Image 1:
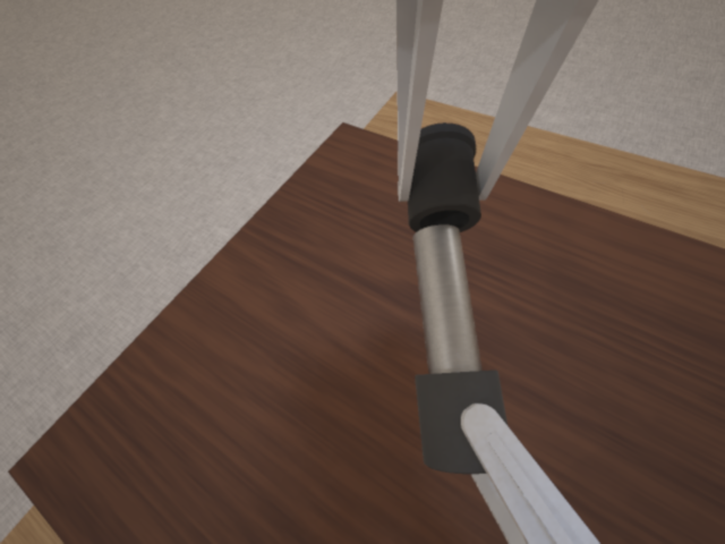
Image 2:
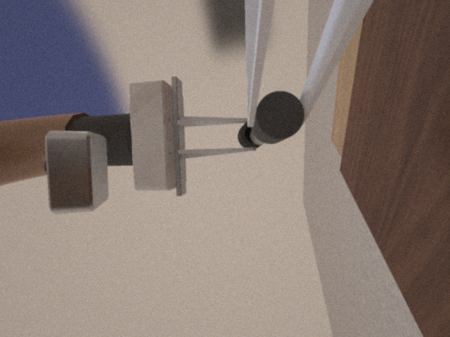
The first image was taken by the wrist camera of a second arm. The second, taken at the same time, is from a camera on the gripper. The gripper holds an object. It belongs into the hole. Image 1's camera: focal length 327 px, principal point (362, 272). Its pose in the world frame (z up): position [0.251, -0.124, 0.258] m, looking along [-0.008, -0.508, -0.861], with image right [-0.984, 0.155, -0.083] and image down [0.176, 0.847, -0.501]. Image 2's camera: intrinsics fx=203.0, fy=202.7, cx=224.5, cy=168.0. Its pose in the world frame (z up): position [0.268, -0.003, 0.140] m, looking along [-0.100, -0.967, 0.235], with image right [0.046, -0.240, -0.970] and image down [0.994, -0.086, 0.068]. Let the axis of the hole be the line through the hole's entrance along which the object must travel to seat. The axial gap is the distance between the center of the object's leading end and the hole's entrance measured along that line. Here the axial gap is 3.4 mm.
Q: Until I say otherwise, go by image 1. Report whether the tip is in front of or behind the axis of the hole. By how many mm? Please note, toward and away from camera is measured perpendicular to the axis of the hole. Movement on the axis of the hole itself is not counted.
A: behind, 3.9 mm
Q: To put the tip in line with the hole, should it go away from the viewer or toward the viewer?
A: toward
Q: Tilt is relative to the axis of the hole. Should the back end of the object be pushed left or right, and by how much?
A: Left, 3°
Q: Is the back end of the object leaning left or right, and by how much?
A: Right, 3°
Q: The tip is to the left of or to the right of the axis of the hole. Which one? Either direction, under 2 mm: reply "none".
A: left
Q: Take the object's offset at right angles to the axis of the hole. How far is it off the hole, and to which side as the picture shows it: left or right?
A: 3.6 mm to the left
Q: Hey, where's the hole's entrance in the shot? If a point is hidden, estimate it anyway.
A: (444, 222)
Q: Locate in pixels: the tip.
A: (435, 235)
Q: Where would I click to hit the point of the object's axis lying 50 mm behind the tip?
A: (454, 366)
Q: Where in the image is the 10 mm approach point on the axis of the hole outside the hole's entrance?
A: (446, 246)
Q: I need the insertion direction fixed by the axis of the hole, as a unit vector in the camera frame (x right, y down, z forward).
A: [-0.01, -0.95, 0.31]
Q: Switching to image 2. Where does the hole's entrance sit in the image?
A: (254, 133)
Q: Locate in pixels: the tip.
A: (259, 135)
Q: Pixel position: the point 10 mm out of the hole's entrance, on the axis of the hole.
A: (255, 132)
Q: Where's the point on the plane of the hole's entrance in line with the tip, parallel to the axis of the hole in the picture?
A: (259, 135)
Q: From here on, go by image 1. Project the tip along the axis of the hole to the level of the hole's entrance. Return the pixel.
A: (435, 227)
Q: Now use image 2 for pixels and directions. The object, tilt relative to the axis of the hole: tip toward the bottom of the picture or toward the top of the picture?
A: down
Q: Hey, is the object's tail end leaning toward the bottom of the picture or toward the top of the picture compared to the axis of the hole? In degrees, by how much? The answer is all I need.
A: up, 3°
